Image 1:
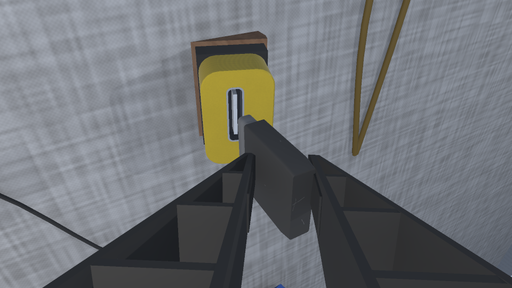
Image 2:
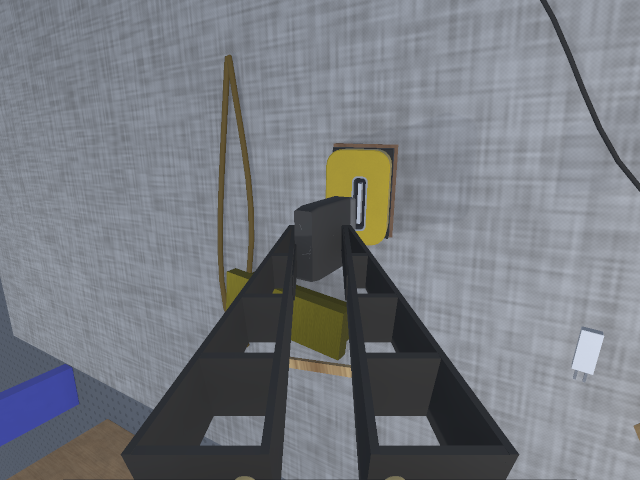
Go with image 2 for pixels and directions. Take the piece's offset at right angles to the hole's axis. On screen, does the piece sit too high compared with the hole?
No
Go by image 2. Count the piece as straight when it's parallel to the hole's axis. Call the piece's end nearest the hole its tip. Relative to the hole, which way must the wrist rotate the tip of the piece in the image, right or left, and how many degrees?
Left, 19 degrees
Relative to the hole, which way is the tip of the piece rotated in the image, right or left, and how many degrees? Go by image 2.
Right, 19 degrees
